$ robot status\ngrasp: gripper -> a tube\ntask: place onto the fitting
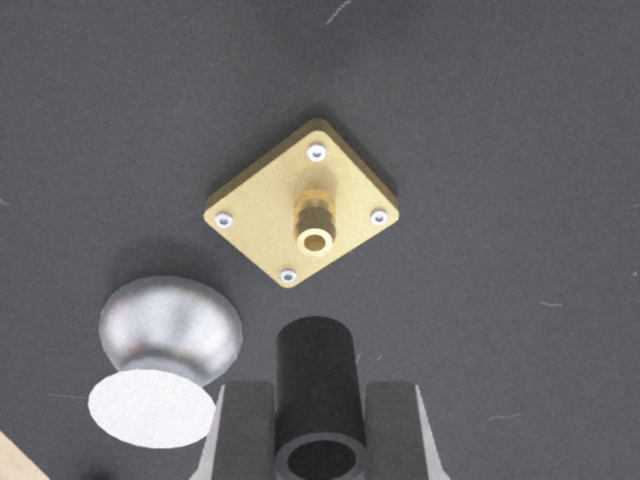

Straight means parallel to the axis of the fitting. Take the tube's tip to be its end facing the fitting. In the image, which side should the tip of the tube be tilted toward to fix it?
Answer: Right
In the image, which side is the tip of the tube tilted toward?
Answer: Left
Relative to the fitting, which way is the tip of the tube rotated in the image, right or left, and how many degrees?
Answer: Left, 3 degrees
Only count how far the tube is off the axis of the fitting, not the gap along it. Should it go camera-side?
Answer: No.
